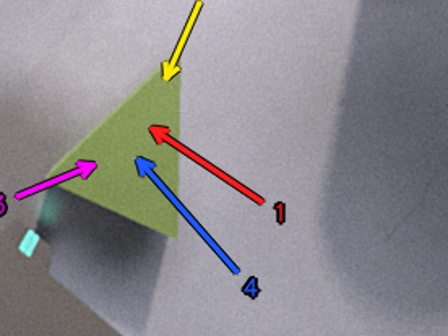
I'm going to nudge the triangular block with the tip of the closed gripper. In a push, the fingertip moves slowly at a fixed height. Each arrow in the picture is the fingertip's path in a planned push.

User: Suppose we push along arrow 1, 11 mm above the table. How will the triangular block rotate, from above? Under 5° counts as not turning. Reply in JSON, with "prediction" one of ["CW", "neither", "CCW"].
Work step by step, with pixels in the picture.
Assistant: The push goes from (261, 201) to (152, 128).
In the picture, it goes mostly left.
The center of mass is at (134, 150).
The push's line passes above the center of mass.
Pushing left, above the center of mass, turns it counterclockwise.
Answer: {"prediction": "CCW"}
